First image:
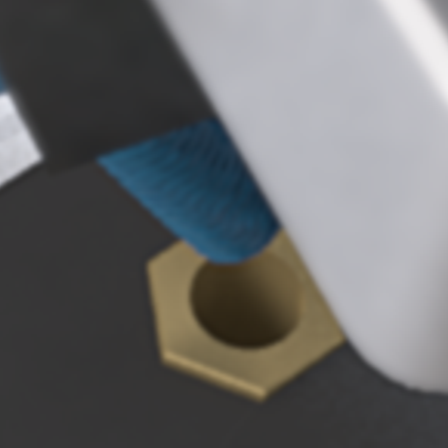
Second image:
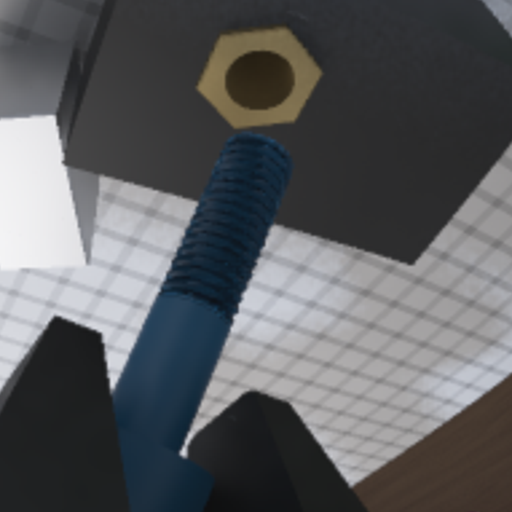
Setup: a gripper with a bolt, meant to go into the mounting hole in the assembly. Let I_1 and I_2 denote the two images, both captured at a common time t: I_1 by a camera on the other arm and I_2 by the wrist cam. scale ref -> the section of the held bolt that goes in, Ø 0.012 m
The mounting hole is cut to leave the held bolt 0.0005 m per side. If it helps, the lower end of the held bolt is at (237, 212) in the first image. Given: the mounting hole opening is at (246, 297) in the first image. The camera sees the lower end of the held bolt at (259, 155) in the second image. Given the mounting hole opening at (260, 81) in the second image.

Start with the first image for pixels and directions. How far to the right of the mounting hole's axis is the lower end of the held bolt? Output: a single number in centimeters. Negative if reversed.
-0.2
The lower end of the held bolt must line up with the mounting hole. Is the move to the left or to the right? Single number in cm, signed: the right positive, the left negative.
0.2
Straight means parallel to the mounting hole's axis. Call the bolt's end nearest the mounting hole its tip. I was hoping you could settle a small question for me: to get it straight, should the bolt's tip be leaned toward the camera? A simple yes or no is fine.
Yes
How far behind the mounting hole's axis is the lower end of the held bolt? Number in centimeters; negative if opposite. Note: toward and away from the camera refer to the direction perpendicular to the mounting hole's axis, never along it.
-0.1
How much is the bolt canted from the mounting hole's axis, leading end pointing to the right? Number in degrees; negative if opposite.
27
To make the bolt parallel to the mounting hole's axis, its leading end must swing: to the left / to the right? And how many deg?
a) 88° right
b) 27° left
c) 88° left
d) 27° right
b
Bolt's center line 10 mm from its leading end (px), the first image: (197, 173)
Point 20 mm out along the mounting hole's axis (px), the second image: (271, 145)
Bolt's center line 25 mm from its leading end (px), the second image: (204, 287)
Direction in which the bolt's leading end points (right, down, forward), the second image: [0.38, -0.84, 0.39]
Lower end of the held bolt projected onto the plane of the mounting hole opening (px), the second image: (249, 88)
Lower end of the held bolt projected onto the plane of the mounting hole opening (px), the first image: (224, 300)
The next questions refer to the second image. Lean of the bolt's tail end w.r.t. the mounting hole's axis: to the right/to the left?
Left
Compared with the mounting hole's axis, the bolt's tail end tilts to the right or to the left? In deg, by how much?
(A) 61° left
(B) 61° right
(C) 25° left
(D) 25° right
C
